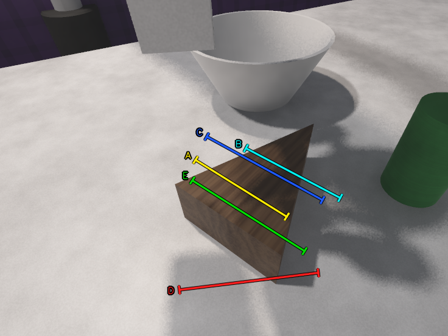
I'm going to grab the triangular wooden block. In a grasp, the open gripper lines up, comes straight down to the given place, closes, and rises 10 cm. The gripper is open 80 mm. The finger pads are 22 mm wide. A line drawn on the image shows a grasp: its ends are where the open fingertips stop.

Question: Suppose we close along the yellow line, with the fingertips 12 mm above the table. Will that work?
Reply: No
